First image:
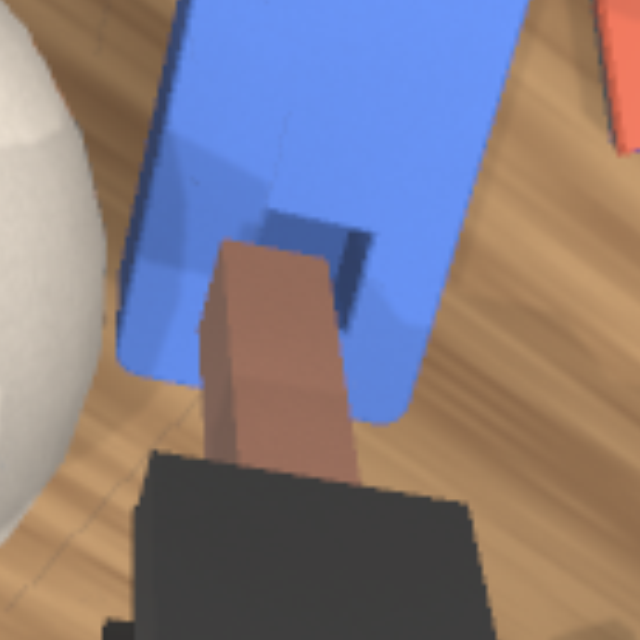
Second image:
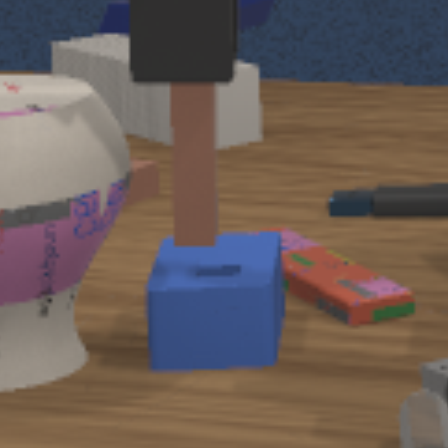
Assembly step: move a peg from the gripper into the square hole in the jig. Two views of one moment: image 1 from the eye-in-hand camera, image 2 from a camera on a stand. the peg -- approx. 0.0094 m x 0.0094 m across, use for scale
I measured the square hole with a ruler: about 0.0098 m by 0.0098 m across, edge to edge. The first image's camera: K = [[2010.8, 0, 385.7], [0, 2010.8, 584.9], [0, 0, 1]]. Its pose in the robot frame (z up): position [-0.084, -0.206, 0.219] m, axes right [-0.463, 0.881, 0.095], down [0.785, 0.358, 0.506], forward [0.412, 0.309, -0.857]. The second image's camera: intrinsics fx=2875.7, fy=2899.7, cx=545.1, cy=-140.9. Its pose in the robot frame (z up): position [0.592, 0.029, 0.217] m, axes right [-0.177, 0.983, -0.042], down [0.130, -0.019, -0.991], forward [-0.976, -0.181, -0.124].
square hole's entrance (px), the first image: x=307, y=273
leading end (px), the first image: x=262, y=294
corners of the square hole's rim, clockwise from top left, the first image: x=267, y=212, x=372, y=235, x=345, y=332, x=243, y=310
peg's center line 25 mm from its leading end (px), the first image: x=278, y=463
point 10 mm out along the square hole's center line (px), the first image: x=314, y=315
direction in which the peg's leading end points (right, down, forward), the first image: [-0.10, -0.64, 0.76]
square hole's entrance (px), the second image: x=218, y=270
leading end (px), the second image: x=196, y=237
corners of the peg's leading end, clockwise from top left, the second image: x=177, y=229, x=218, y=229, x=215, y=245, x=173, y=245
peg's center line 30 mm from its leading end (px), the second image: x=193, y=113
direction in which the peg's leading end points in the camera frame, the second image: [-0.02, 0.96, 0.28]
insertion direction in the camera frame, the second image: [0.04, 0.99, 0.12]
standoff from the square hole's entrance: 8 mm
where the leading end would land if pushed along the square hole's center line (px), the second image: x=198, y=270
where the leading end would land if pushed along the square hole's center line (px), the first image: x=258, y=261

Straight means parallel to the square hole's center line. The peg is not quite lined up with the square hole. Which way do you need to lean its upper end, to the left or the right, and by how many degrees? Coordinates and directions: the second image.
To the left, 2°

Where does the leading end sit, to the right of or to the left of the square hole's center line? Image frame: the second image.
left

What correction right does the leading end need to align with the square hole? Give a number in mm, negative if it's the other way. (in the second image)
5

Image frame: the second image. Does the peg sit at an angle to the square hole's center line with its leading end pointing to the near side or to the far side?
far side

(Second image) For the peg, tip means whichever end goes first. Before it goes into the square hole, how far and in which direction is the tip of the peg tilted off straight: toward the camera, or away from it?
9° away from the camera
